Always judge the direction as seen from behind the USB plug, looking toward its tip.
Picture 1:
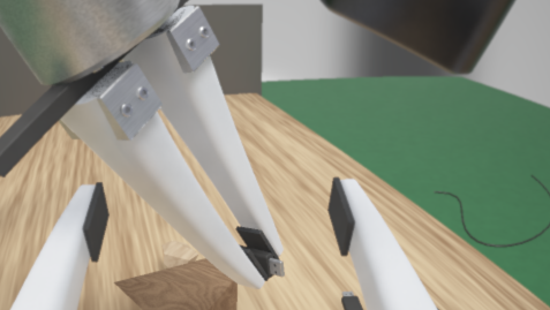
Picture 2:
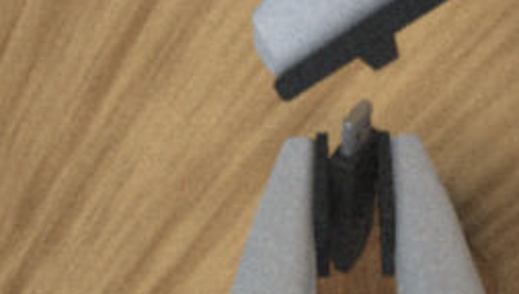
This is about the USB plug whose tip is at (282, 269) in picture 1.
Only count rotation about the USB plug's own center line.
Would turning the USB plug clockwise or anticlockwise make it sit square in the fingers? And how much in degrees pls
clockwise, 28°
